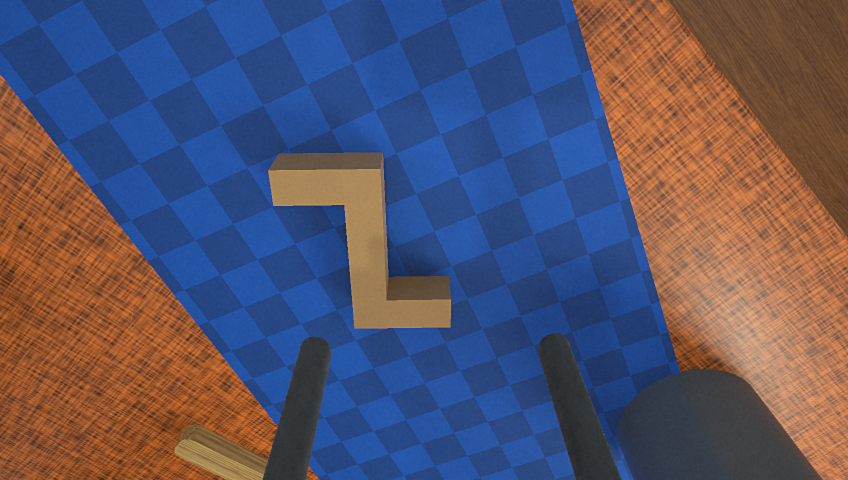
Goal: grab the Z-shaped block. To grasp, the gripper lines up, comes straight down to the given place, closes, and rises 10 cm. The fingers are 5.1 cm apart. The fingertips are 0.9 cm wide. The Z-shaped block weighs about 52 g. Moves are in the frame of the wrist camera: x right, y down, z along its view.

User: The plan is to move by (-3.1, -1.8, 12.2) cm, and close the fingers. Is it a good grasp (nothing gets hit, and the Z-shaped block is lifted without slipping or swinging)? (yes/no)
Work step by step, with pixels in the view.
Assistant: Open fingertips: (307, 258) and (417, 257)
Their height above the table: 2.8 cm
Way in: clear.
Between the pads: nothing. They close 0.6 cm short of it.
Answer: no

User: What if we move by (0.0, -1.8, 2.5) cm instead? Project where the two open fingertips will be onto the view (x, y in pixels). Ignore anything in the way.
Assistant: (345, 267) and (519, 265)

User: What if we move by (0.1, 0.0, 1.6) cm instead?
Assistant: (343, 336) and (528, 333)

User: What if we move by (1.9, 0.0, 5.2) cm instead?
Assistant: (413, 317) and (562, 315)

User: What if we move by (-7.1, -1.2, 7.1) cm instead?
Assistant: (173, 277) and (310, 275)

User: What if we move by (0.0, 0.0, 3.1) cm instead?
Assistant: (348, 327) and (516, 325)
